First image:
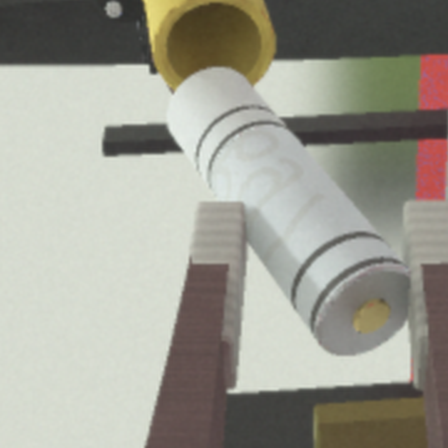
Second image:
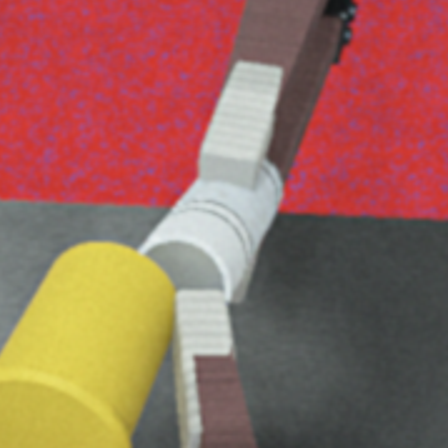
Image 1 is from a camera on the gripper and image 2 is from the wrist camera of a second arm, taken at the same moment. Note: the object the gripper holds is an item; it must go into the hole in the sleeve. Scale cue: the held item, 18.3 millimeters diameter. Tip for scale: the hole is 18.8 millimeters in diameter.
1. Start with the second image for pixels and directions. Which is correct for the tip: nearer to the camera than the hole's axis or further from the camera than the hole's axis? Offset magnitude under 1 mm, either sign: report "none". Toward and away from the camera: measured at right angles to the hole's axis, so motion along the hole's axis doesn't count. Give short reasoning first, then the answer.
The second image: tip at x=177, y=285, hole at x=113, y=299
The first image: tip at x=209, y=107, hole at x=214, y=49
Let g be the gap along the axis, d the offset away from the second image's camera, and s the offset to the right in the second image
s ≈ 9.2 mm
In the second image it looks 7.1 mm out along the axis: 0.66 g - 0.75 d + 0.03 s = 7.1
In the first image it looks -3.7 mm across the axis (right is positive): 0.99 d + 0.15 s = -3.7
Solving: g = 4.5 mm, d = -5.1 mm
Answer: Nearer
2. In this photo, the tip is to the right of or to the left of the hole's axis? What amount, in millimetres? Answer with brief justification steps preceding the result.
Tip at x=177, y=285, hole at x=113, y=299
Gap along the axis ≈ 4.5 mm
Pushed straight in, it lands at x=171, y=300
Its miss has a component of 53.0 px to the right
Scale that way ≈ 5.78 px/mm
Offset = 53.0 / 5.78 = 9.2 mm
Answer: Right, 9.2 mm
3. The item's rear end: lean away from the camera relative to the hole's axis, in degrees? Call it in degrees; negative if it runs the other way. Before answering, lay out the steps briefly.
Tip at x=177, y=285
50 mm back along its center line: x=230, y=206
If it were straight, that would be at x=238, y=147
The difference has a component of 52.4 px further from the camera
At about 4.07 px/mm, that's 52.4 / 4.07 = 12.9 mm
Its rear end leans asin(12.9 / 50) = 15° that way, so its tip points nearer to the camera
Answer: 15
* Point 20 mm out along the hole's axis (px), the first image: x=228, y=104
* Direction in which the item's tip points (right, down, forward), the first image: [-0.44, -0.58, 0.68]
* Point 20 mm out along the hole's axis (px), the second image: x=144, y=236
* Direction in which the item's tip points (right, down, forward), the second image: [-0.32, 0.39, -0.87]
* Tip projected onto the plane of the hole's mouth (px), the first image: x=207, y=95
